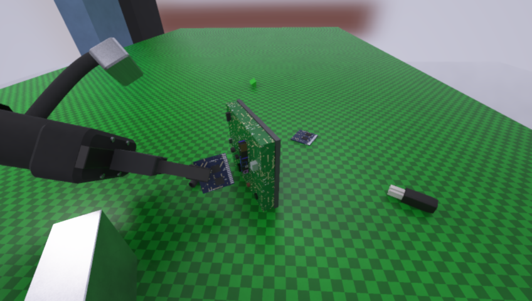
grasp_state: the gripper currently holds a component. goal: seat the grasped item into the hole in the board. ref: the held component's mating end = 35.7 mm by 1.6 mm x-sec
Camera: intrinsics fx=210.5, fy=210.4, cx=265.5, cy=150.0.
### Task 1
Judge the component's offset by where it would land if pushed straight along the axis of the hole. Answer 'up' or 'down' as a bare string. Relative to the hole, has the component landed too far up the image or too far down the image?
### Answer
down
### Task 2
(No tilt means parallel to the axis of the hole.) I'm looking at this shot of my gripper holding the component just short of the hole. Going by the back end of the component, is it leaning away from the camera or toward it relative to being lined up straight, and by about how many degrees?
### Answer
Away from the camera, 7°
